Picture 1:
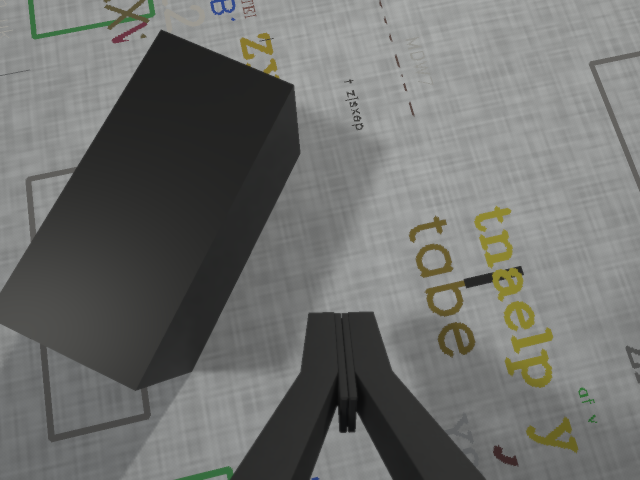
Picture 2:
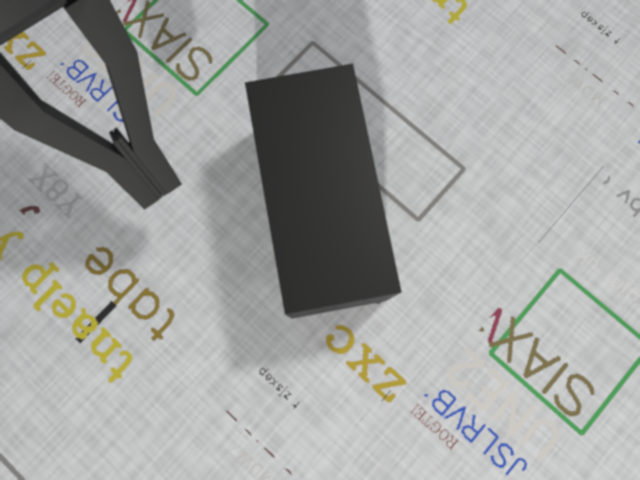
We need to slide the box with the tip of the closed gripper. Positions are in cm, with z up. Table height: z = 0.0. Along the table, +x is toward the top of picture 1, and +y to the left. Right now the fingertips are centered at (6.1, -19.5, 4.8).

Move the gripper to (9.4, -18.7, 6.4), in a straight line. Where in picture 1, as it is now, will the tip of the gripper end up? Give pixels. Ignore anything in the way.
(318, 220)

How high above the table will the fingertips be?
6.4 cm

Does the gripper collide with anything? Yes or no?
No

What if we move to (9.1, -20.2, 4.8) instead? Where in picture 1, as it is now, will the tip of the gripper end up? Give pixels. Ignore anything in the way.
(359, 241)

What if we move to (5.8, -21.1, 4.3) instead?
(388, 336)

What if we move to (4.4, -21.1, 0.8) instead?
(375, 370)

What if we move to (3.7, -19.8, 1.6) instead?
(346, 390)

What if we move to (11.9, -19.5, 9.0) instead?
(347, 103)

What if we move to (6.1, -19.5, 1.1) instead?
(335, 328)
